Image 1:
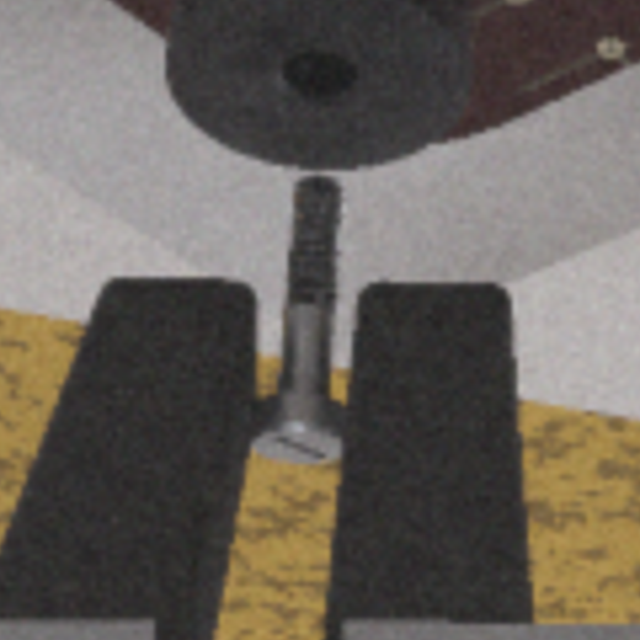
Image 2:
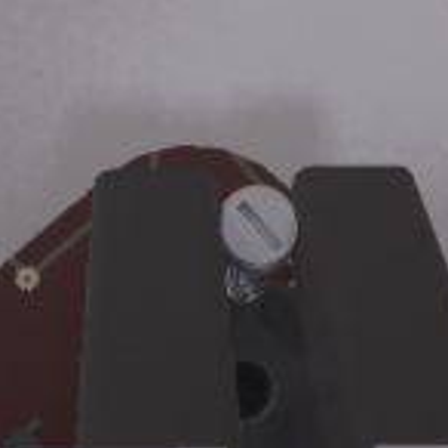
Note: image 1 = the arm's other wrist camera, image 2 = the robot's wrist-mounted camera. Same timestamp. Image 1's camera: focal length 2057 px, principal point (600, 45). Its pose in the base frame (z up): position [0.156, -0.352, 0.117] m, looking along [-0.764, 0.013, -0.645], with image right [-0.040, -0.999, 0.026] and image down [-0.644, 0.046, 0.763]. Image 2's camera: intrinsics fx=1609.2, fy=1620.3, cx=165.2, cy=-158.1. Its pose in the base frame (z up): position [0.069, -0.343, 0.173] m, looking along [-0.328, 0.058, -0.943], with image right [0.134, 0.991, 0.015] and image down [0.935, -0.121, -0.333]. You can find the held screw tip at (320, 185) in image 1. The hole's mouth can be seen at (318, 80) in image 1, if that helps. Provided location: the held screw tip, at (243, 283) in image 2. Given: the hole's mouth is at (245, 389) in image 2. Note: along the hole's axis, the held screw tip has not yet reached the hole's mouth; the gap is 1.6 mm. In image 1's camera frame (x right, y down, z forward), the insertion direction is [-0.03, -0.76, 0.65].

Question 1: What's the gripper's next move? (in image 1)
Swing the held screw's tail end 9.5° closer to the camera, pivoting on its leading end. Move the held screw 0.5 mm left and 7.6 mm closer to the camera. Then push it straight in.
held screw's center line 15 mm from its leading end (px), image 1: (300, 433)
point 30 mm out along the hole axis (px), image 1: (278, 586)
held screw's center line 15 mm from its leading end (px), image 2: (258, 228)
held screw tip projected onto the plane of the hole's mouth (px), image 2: (242, 284)
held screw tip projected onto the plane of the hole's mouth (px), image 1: (321, 162)
